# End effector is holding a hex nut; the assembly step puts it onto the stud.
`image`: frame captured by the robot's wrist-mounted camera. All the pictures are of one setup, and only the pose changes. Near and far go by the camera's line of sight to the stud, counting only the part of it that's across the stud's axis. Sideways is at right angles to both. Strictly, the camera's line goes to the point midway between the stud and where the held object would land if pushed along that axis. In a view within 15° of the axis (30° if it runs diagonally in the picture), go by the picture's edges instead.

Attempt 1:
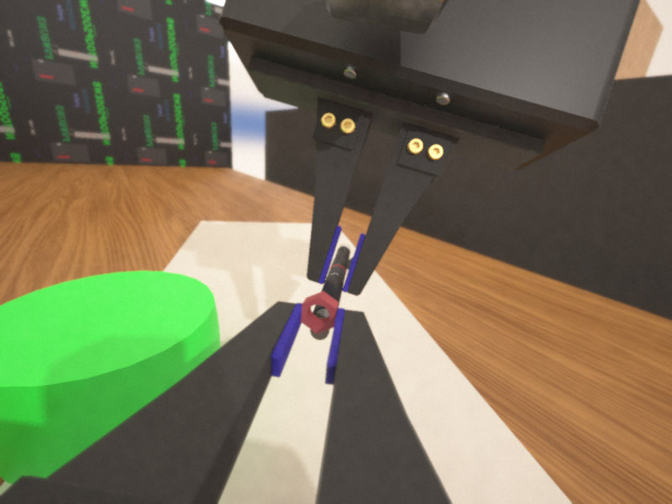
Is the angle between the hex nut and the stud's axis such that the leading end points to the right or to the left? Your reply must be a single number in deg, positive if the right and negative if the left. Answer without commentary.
3.1
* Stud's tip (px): [319, 331]
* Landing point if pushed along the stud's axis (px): [322, 306]
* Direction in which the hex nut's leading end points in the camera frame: [0.15, -0.22, 0.96]

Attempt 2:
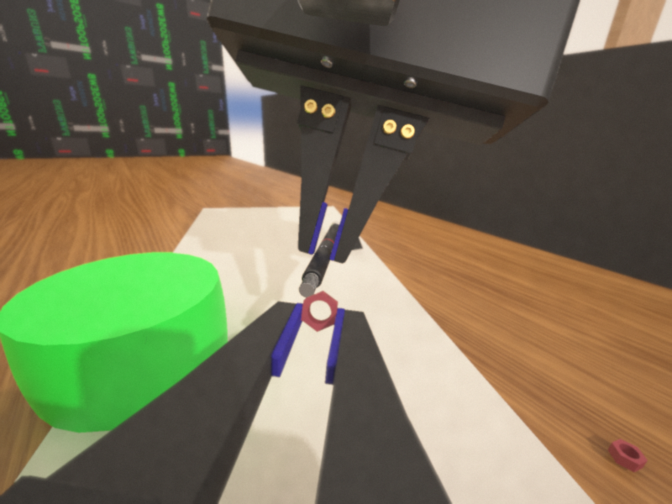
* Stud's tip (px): [306, 290]
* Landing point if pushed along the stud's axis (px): [328, 284]
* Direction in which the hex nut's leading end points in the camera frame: [0.05, 0.01, 1.00]

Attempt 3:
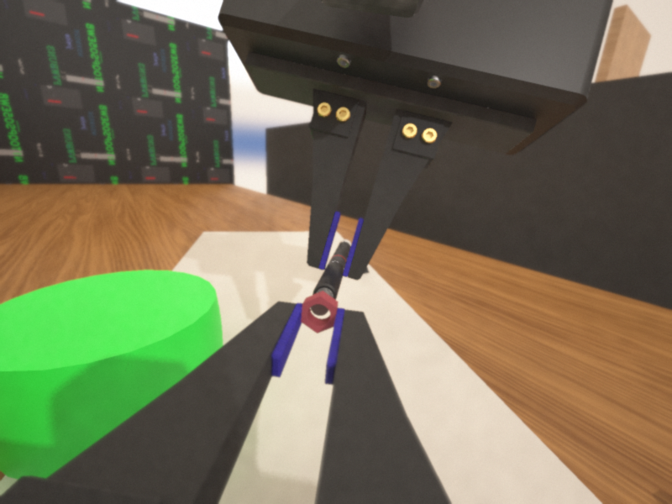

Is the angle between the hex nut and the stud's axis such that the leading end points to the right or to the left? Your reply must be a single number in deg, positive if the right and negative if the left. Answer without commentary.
-0.4
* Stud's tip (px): [319, 307]
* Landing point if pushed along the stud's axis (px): [322, 304]
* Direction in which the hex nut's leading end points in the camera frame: [0.09, -0.19, 0.98]

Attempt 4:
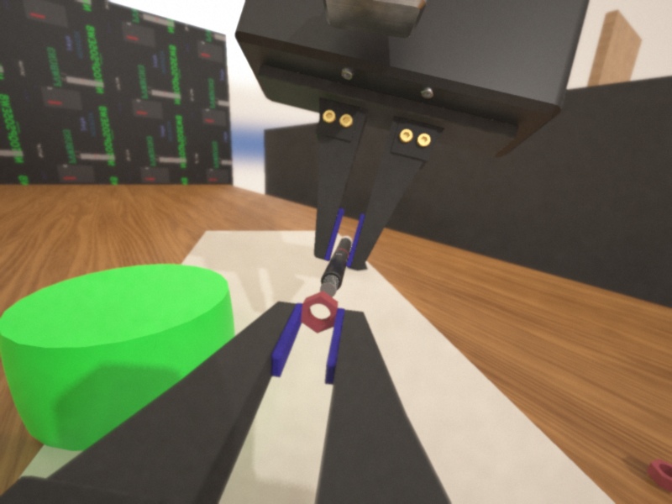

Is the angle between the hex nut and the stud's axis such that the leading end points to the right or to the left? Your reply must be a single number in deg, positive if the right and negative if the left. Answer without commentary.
0.0
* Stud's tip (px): [327, 290]
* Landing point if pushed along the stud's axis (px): [327, 290]
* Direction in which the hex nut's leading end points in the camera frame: [0.09, -0.19, 0.98]

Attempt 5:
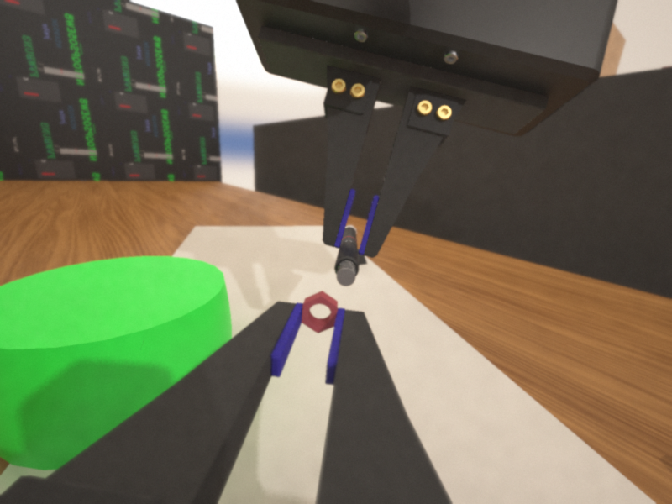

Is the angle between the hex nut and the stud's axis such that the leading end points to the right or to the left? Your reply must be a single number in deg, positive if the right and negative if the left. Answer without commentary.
-2.7
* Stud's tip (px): [345, 277]
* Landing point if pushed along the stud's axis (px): [322, 303]
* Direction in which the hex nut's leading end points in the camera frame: [0.01, -0.19, 0.98]

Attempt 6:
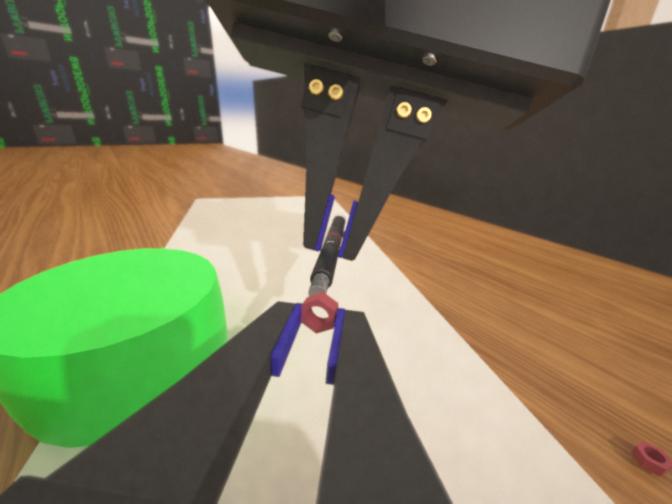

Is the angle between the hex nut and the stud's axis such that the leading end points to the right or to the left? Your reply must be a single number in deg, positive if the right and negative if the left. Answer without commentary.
8.1
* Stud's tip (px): [316, 293]
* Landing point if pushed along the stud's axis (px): [325, 293]
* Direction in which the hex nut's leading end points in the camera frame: [0.22, -0.31, 0.92]

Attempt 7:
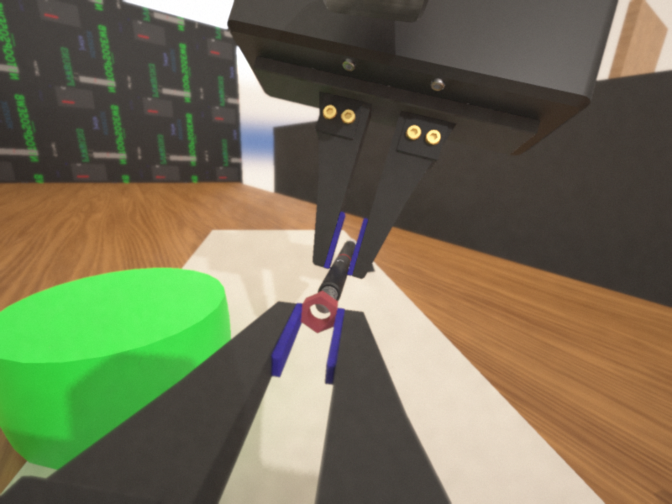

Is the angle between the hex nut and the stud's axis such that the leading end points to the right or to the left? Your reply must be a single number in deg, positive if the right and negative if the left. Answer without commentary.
-1.6
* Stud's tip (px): [324, 305]
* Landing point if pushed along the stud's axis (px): [324, 301]
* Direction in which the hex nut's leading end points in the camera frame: [0.09, -0.19, 0.98]

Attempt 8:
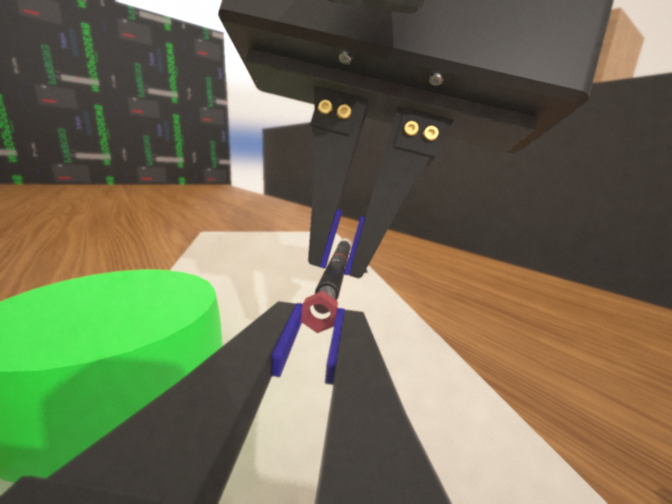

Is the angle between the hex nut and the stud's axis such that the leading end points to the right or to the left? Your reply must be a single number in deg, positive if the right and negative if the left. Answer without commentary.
-0.1
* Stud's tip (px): [322, 305]
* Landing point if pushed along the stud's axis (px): [322, 305]
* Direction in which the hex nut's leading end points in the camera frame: [0.09, -0.19, 0.98]
